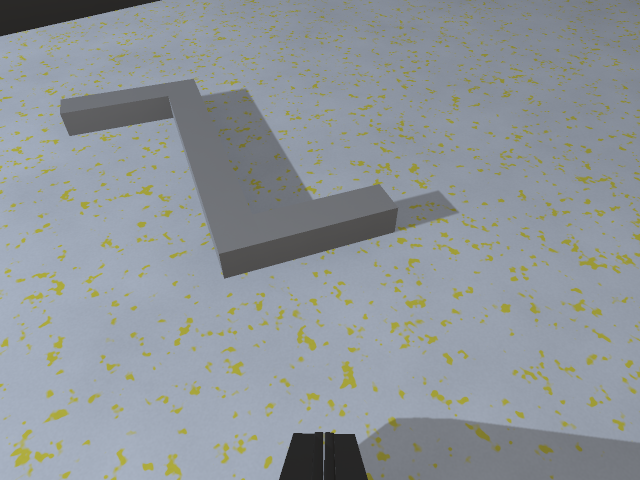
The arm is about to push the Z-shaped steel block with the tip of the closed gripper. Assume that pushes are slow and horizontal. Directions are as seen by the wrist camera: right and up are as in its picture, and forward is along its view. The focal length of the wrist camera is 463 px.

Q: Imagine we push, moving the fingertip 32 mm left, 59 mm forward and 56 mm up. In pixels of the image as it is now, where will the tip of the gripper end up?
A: (234, 231)

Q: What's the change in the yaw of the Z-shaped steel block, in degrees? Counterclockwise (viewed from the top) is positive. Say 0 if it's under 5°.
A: 0
